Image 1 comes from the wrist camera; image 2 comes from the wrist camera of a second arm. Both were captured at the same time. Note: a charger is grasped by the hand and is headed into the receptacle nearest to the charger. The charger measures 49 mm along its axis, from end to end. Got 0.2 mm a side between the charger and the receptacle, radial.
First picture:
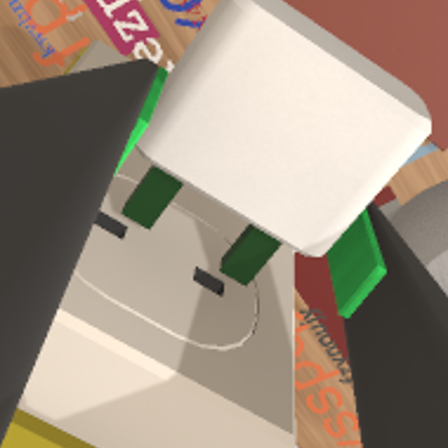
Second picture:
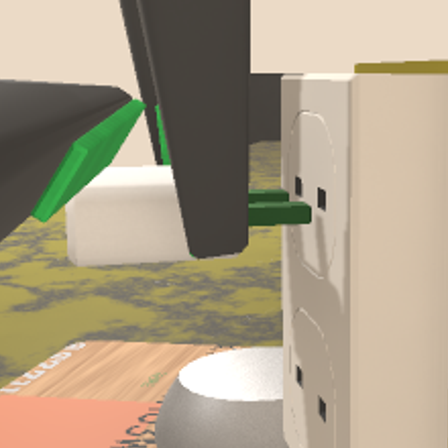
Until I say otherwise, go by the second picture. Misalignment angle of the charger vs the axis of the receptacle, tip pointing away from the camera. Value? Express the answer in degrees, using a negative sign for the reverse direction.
0

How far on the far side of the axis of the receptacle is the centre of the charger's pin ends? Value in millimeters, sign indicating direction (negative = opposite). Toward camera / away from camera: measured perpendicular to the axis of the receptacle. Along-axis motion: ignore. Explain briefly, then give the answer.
The second picture: tip at (297, 205), receptacle at (309, 192)
The first picture: tip at (185, 246), receptacle at (160, 253)
Let g be the gap along the axis, d the offset away from the second picture's camera, and s the offset downward in the second picture
s ≈ 2.7 mm
In the second picture it looks 2.9 mm out along the axis: 0.97 g + 0.23 d = 2.9
In the first picture it looks 3.0 mm across the axis (right is positive): 0.93 d - 0.36 s = 3.0
Solving: g = 2.0 mm, d = 4.3 mm
=> 4.3

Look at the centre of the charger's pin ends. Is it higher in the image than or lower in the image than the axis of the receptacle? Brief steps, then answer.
Tip at (297, 205), receptacle at (309, 192)
Gap along the axis ≈ 1.9 mm
Pushed straight in, it lands at (305, 204)
Its miss has a component of 12.1 px toward the bottom of the picture
Scale that way ≈ 4.4 px/mm
Offset = 12.1 / 4.4 = 2.7 mm
=> lower
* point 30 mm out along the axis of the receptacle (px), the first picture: (249, 136)
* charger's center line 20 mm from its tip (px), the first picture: (242, 171)
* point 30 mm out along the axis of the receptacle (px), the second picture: (172, 197)
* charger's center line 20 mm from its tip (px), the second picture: (208, 208)
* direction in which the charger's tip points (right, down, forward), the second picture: [0.95, -0.04, 0.32]
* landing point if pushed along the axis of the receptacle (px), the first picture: (179, 252)

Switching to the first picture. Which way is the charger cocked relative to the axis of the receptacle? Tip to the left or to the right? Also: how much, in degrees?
0°

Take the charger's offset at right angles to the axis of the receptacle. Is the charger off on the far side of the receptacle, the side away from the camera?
Yes
